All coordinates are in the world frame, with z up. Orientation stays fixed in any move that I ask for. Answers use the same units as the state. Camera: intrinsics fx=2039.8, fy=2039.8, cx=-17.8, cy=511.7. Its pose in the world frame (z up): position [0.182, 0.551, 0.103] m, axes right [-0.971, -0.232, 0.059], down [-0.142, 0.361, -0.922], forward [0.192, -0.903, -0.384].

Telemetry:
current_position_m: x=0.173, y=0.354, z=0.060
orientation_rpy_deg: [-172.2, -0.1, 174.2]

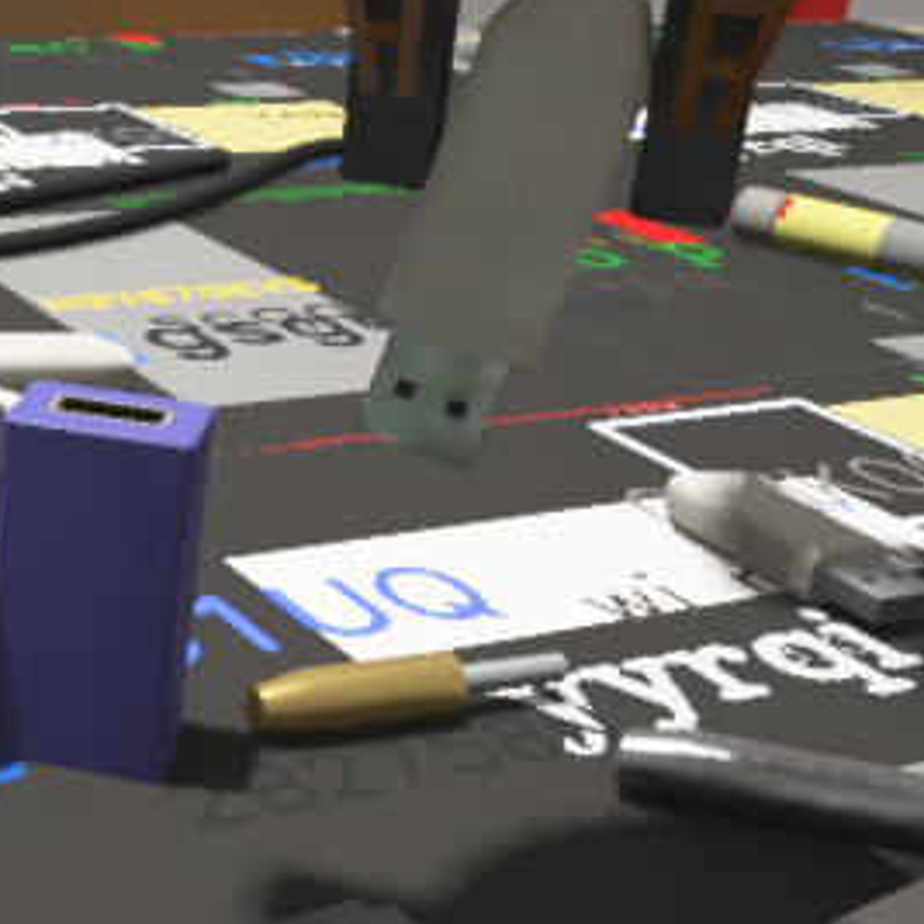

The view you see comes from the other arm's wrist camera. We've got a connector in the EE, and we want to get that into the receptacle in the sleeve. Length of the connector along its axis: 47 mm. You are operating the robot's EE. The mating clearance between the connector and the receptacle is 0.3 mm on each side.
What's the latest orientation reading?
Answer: [-172.2, -0.1, 174.2]
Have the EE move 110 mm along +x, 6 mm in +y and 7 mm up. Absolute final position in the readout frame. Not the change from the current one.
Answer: x=0.283, y=0.360, z=0.067
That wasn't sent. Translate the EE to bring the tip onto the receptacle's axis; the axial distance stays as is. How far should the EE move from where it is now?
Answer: x=0.035, y=-0.027, z=0.000
